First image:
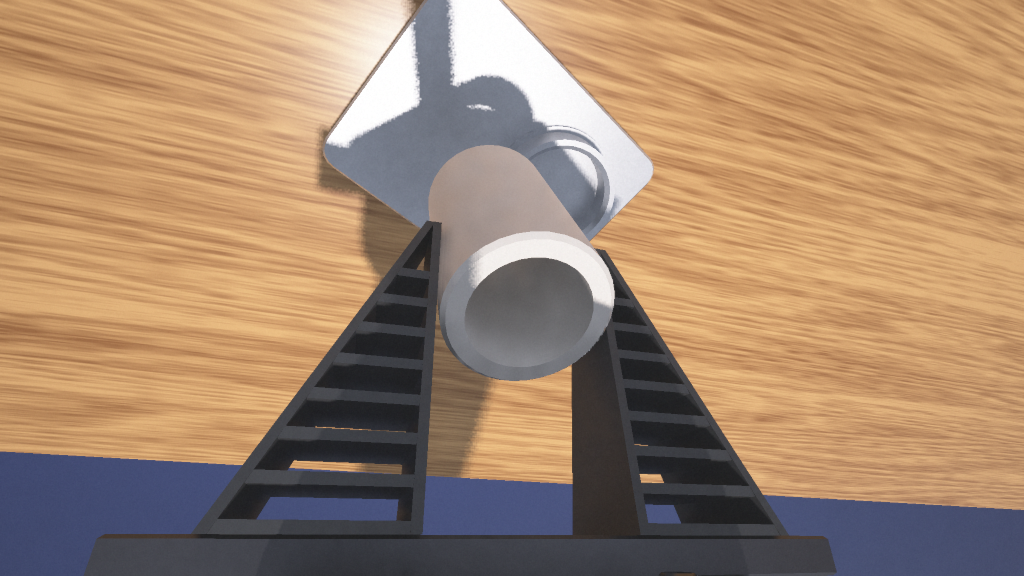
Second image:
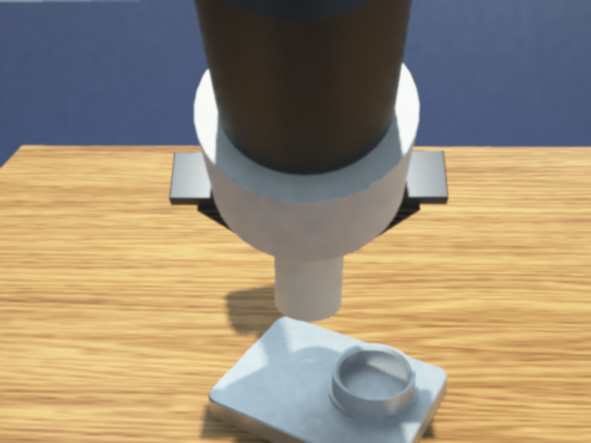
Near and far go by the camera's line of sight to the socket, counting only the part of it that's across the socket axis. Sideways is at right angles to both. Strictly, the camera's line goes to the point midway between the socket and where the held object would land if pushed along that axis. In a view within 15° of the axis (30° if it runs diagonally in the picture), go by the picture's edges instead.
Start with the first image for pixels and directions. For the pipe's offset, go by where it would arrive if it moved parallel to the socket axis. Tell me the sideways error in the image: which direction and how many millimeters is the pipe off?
Left, 20.8 mm
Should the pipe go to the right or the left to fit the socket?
It should go to the right.
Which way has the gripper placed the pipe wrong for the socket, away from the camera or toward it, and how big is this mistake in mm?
Toward the camera, 25.9 mm.
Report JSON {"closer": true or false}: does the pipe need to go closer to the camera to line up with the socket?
{"closer": false}
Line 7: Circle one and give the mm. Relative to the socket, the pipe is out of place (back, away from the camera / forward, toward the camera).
Forward, toward the camera, 25.9 mm
